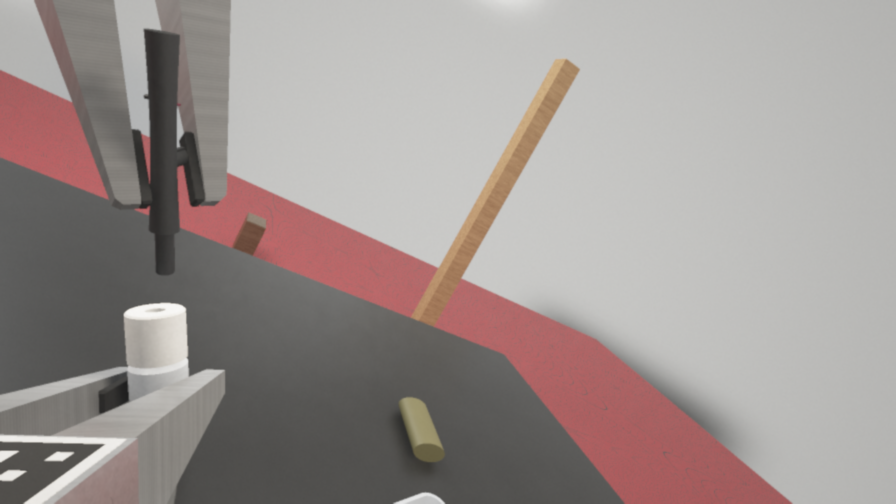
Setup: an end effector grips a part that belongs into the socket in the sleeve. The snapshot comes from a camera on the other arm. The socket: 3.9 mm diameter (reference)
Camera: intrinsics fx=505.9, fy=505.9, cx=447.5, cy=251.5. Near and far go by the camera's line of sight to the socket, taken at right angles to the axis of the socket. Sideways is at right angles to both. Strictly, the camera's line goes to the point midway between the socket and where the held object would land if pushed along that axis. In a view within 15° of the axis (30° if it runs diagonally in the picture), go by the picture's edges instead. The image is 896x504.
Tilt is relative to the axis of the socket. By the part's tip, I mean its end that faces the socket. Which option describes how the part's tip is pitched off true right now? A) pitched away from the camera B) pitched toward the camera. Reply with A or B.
A
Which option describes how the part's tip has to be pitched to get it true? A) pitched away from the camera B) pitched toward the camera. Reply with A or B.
B
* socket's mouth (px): [155, 310]
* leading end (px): [165, 271]
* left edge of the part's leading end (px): [155, 272]
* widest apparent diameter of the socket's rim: 21 px
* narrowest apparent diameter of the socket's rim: 5 px
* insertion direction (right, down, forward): [-0.04, 0.99, 0.15]
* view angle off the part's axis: 63°
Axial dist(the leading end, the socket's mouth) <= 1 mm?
no
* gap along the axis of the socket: 0.0079 m
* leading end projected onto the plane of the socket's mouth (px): [167, 308]
